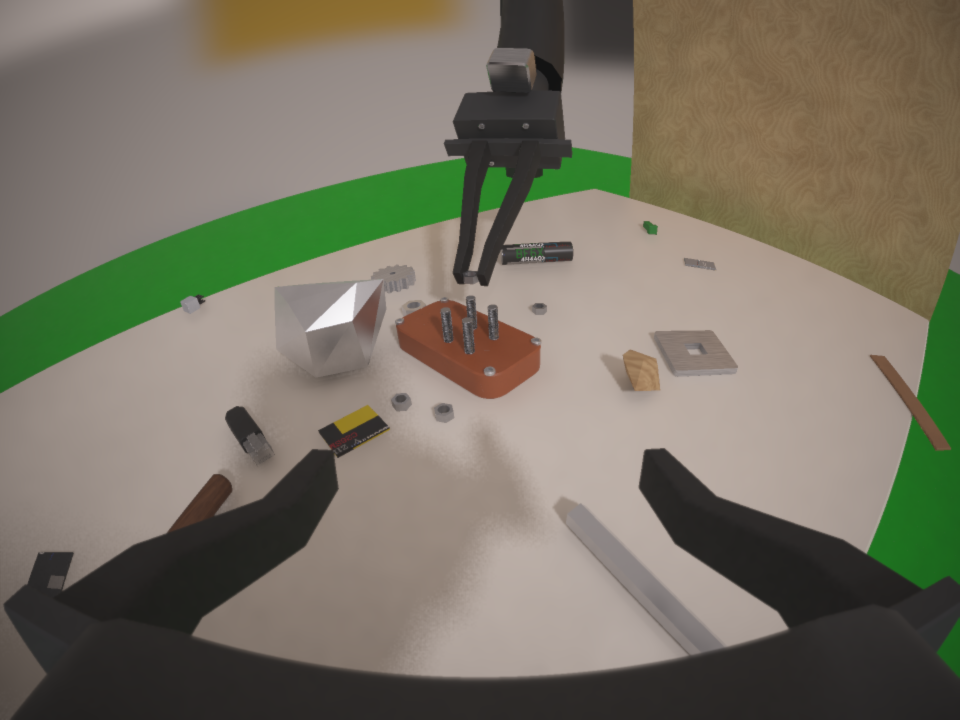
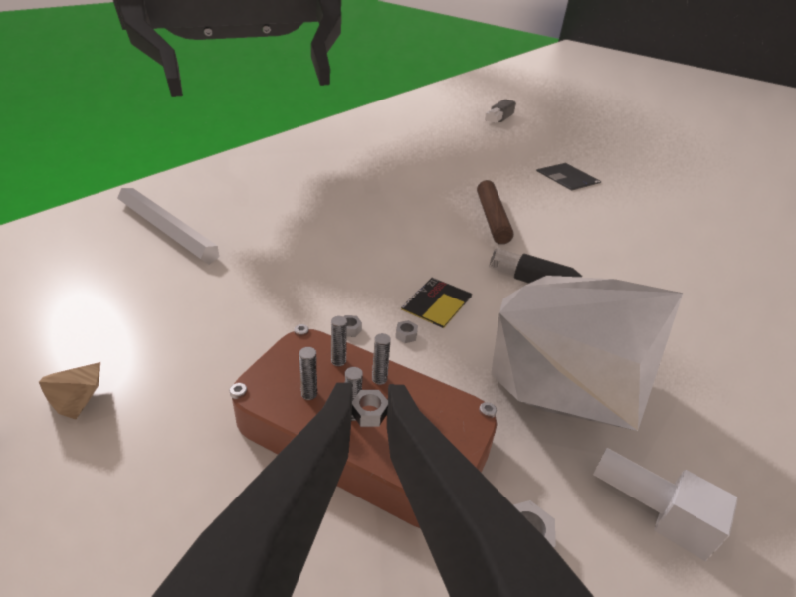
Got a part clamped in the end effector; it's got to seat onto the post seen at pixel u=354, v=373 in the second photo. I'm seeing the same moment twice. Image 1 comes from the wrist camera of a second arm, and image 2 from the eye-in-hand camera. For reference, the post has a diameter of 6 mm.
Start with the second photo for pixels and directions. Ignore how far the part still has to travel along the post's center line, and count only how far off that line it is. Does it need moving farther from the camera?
Yes.
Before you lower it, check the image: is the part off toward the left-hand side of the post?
No
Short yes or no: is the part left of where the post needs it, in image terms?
No
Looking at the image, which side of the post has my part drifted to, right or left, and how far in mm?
Right, 5.5 mm
